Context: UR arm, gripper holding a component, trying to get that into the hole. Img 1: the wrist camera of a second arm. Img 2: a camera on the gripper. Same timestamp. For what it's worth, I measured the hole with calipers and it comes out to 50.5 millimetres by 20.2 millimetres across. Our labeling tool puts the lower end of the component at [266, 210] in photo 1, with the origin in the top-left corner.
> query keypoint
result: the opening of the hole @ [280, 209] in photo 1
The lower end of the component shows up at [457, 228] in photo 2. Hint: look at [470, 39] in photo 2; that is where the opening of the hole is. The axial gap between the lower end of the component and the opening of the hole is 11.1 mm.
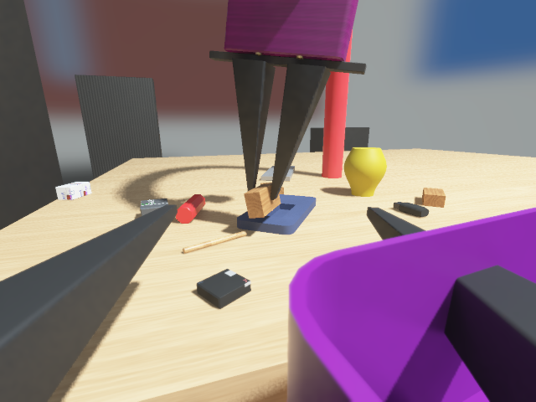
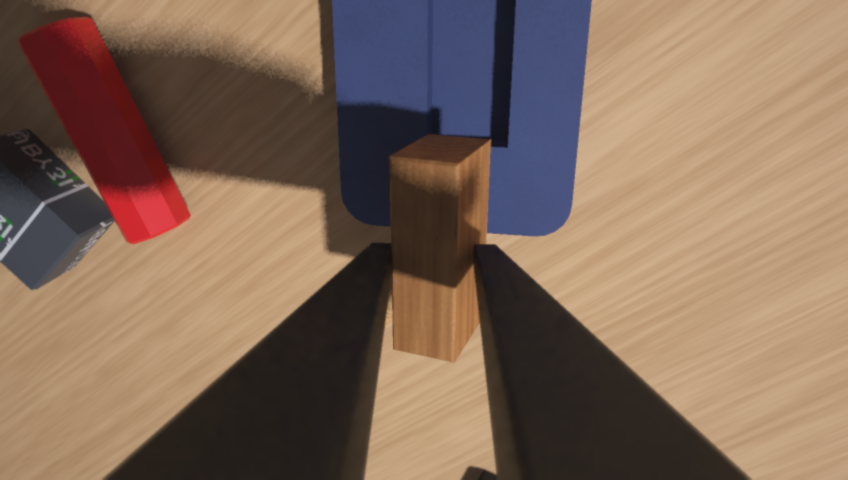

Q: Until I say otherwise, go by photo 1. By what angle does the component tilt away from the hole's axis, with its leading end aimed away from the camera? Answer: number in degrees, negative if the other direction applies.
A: -3
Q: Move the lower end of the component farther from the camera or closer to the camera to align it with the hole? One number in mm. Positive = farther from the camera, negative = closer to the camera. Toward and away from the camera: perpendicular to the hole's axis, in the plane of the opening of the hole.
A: 40
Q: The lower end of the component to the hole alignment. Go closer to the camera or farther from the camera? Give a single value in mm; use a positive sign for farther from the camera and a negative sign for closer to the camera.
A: 40
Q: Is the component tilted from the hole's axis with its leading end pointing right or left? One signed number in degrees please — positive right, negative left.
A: 11
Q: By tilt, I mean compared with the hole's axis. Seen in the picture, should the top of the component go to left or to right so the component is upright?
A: right
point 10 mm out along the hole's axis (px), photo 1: [280, 200]
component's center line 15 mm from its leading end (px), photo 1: [263, 195]
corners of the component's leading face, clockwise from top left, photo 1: [250, 218], [267, 205], [280, 204], [264, 217]
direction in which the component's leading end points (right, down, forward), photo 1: [0.19, 0.96, 0.20]
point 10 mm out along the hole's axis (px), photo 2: [465, 42]
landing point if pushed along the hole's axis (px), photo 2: [463, 213]
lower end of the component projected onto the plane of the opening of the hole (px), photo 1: [266, 221]
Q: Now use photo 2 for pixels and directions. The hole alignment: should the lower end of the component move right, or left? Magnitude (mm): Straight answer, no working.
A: 1 mm right
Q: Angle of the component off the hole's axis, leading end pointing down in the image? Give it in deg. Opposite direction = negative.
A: 0
